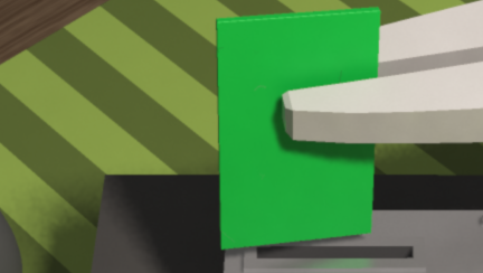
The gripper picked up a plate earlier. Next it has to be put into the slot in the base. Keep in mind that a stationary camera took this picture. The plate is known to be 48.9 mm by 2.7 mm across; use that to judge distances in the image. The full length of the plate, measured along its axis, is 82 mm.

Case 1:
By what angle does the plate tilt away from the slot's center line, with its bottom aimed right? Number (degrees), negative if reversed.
-1

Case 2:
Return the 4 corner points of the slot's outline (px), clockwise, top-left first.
[256, 246], [412, 246], [413, 258], [256, 258]

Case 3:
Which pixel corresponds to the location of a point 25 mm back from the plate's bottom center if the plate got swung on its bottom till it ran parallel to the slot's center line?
[296, 189]

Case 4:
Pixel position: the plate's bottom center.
[296, 239]

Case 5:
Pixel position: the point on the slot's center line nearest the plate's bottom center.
[335, 239]

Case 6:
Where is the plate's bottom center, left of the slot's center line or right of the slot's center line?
left

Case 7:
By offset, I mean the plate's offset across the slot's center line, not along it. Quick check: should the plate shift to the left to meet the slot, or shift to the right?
It should shift to the right.

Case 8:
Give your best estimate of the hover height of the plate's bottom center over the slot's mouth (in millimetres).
7 mm

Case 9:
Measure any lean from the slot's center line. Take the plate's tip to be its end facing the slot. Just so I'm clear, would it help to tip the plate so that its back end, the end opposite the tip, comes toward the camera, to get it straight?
Yes

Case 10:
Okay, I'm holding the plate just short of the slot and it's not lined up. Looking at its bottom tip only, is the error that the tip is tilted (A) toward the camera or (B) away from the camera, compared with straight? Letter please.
A

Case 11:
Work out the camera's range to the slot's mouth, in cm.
48.2 cm

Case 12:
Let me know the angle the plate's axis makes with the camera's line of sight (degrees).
54 deg

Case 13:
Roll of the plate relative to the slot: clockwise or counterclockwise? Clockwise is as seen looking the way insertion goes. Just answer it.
counterclockwise

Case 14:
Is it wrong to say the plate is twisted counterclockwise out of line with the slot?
No

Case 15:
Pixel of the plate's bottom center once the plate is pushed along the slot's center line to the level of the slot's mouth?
[296, 251]
